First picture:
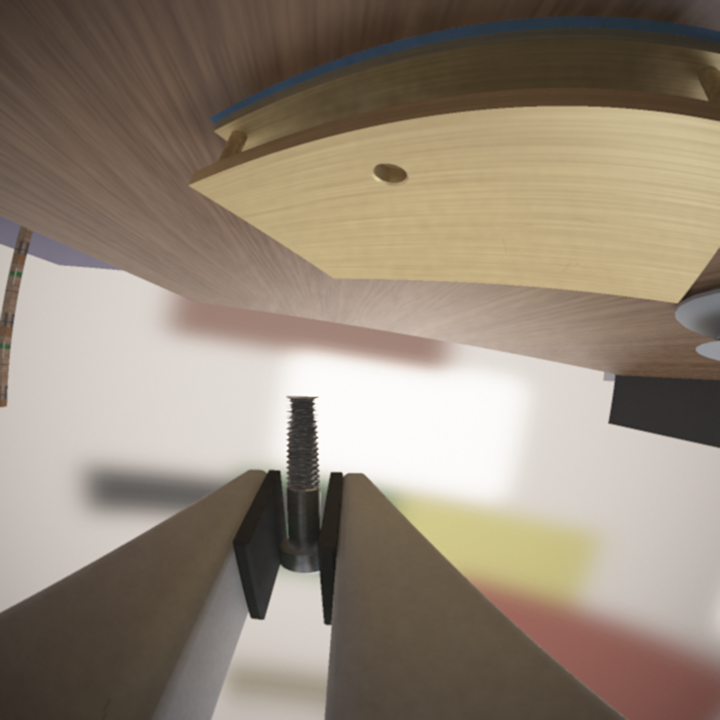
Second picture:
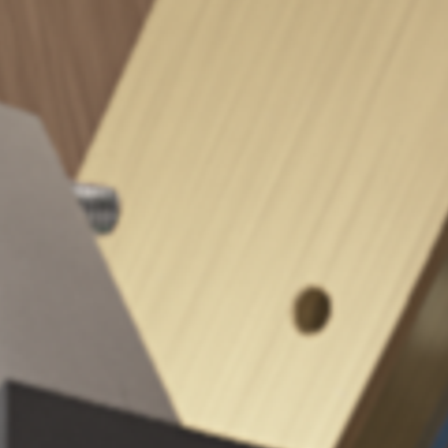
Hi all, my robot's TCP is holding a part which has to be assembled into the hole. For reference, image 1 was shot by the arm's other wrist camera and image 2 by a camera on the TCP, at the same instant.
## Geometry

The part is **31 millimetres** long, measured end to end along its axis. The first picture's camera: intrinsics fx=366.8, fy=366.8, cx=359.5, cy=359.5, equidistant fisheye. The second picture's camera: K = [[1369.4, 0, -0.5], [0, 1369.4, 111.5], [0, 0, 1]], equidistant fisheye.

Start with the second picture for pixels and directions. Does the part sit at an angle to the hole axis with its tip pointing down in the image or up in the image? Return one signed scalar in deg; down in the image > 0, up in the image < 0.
-9

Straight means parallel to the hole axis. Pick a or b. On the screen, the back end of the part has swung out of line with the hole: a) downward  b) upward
a

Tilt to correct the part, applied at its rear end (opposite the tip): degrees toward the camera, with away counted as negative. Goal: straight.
9°

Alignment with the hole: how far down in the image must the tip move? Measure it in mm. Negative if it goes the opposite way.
5.1

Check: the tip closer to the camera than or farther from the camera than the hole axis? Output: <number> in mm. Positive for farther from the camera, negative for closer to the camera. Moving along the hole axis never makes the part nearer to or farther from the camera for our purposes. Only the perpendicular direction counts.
-3.9

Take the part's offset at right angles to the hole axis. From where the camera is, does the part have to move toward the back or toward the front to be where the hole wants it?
back
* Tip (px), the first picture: [302, 395]
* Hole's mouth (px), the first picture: [389, 174]
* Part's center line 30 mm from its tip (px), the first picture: [305, 560]
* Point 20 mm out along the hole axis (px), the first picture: [369, 265]
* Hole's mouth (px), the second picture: [311, 310]
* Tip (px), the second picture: [108, 211]
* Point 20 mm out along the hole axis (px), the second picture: [216, 285]
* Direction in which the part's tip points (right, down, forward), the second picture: [0.87, 0.12, 0.47]
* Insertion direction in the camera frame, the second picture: [0.76, 0.26, 0.59]
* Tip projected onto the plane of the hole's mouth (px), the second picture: [342, 279]
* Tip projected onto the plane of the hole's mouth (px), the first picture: [357, 171]
